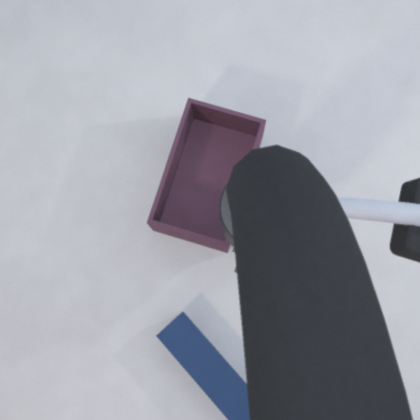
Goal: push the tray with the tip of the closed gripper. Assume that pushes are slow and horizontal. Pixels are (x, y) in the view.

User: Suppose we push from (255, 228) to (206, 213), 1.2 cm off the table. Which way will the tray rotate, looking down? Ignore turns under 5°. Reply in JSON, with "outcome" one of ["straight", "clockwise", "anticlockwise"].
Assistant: {"outcome": "clockwise"}
